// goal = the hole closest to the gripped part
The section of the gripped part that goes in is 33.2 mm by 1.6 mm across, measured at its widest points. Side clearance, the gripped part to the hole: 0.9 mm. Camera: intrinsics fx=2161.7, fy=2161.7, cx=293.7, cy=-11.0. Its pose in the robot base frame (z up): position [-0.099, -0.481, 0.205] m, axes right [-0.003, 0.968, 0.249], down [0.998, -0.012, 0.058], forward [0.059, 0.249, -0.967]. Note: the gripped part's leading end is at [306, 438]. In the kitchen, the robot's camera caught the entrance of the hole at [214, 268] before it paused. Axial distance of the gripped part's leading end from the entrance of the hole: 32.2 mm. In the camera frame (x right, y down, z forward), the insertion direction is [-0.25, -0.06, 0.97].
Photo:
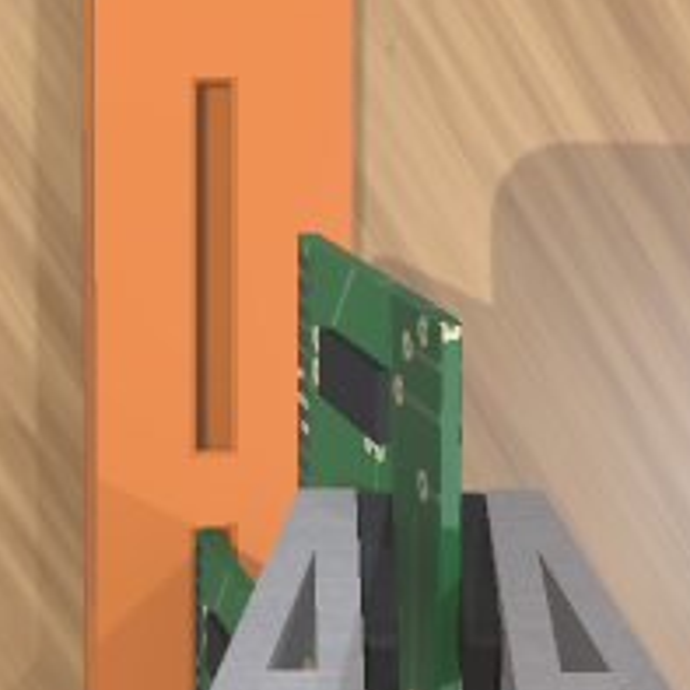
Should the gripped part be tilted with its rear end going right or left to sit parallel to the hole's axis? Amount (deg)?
Left, 1°

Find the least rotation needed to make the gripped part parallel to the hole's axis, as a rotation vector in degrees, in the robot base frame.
[1, 0, 0]

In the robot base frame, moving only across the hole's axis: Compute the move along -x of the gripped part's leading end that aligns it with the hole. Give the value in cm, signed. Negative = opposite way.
+0.78

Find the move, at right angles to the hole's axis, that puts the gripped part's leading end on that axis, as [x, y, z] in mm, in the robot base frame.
[-7.8, -0.4, 0.0]

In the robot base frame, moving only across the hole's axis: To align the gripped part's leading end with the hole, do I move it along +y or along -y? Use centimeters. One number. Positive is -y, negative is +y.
+0.04

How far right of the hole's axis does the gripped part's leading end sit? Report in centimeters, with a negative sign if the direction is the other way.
+0.04

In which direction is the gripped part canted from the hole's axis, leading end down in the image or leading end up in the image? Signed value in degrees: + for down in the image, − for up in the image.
0

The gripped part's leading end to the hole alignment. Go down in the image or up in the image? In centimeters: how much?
Up, 0.78 cm

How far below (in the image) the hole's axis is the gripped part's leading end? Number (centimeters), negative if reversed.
+0.78

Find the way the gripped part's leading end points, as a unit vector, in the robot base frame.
[0.00, -0.01, -1.00]

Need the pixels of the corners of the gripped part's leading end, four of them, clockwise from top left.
[297, 232], [316, 232], [315, 641], [295, 643]

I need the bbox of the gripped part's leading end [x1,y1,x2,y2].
[295, 232, 316, 643]

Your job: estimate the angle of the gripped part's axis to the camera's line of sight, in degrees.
22°

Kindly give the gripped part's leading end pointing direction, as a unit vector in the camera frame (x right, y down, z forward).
[-0.26, -0.06, 0.96]

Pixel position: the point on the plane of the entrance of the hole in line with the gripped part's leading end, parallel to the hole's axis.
[219, 350]

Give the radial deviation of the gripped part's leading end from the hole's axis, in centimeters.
0.78 cm
